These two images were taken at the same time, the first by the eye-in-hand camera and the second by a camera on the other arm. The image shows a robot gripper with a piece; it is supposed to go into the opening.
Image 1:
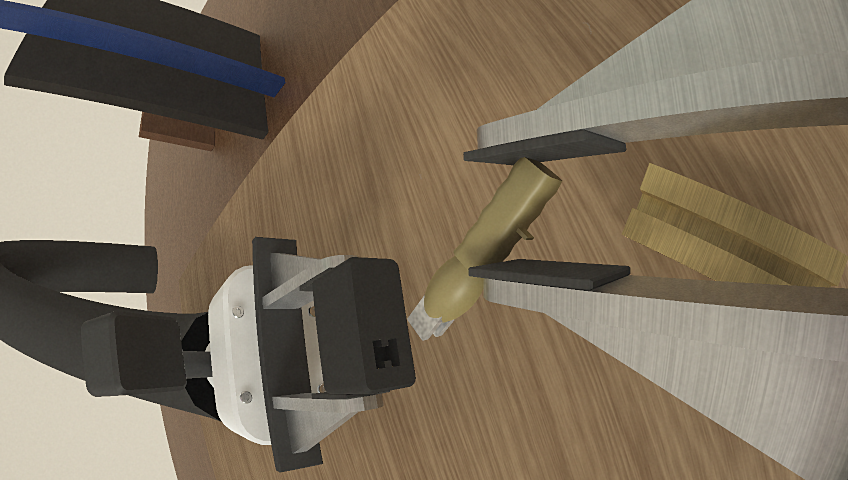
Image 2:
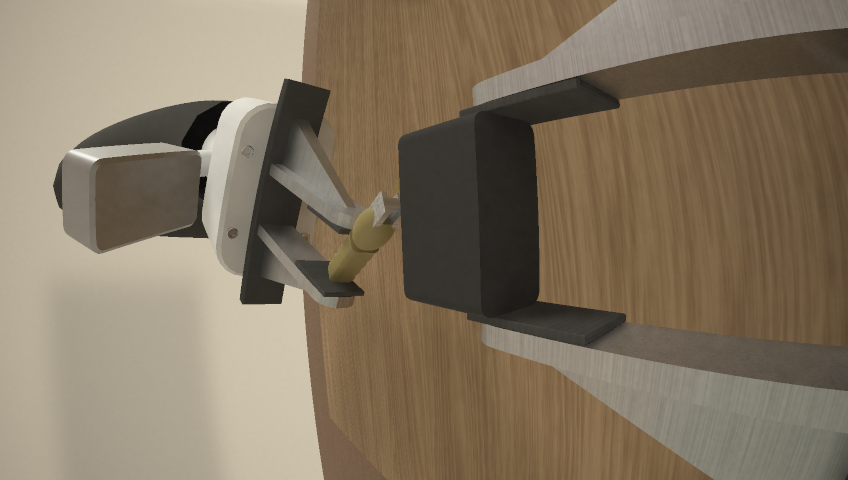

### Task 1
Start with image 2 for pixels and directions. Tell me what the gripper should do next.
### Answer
Tilt the piece's tail end 30° toward the top of the picture, pivoting on its leading end. Twist it 8° clockwise, as seen from its tail end. Move the piece 0.004 m toward the top of the picture and 0.001 m toward the viewer. Then slide it straight in.
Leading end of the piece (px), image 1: [424, 328]
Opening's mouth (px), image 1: [386, 353]
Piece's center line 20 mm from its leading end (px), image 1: [478, 256]
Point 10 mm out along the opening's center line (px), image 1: [412, 348]
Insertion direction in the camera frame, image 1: [-0.62, 0.33, 0.72]
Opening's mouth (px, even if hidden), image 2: [427, 180]
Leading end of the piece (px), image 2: [394, 202]
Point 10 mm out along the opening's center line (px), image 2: [398, 184]
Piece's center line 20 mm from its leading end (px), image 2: [362, 243]
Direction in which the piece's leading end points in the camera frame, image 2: [0.47, -0.48, -0.74]
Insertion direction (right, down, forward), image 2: [0.61, 0.02, -0.79]
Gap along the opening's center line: 0.014 m
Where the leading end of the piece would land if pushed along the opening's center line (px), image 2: [431, 198]
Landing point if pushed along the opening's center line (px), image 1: [387, 337]
